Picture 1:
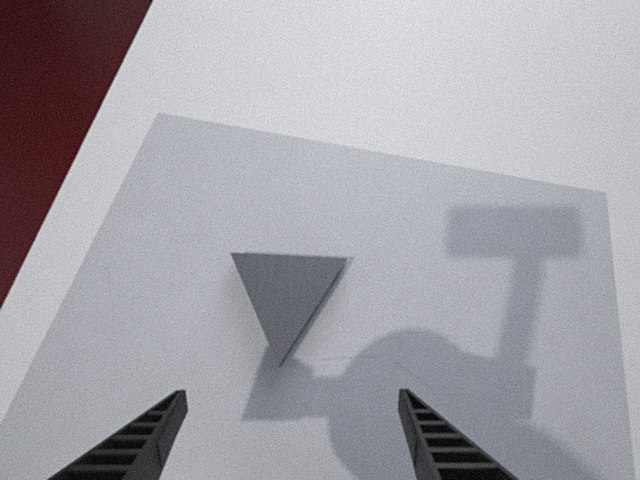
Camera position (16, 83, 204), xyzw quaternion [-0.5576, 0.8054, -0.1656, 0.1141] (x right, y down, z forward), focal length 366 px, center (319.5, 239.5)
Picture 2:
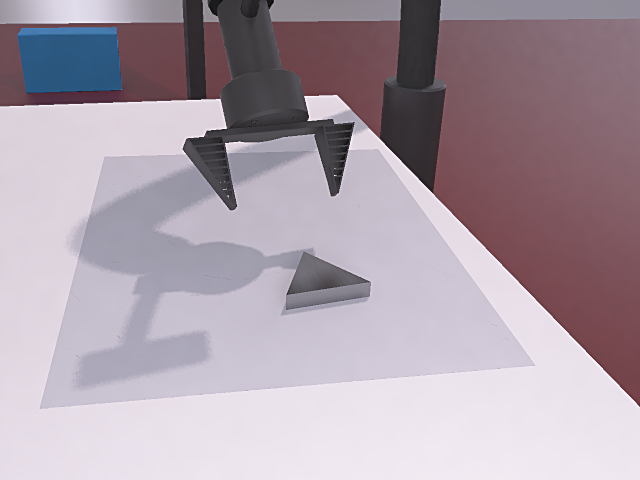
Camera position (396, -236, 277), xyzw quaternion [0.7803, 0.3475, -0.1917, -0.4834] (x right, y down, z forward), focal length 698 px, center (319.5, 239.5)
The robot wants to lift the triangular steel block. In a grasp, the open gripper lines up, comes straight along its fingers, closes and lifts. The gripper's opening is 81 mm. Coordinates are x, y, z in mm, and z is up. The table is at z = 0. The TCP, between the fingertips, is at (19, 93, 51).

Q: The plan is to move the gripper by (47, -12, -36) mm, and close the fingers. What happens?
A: It slips out as the fingers close.

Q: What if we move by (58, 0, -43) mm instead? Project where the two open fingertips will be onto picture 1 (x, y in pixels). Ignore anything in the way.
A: (189, 291) and (337, 290)

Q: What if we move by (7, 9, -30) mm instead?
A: (186, 390) and (360, 389)

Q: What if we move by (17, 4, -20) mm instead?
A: (185, 364) and (366, 364)

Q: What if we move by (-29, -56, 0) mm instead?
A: (350, 421) and (565, 420)

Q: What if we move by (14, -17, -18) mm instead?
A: (229, 352) and (410, 352)

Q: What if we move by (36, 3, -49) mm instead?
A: (196, 333) and (345, 332)
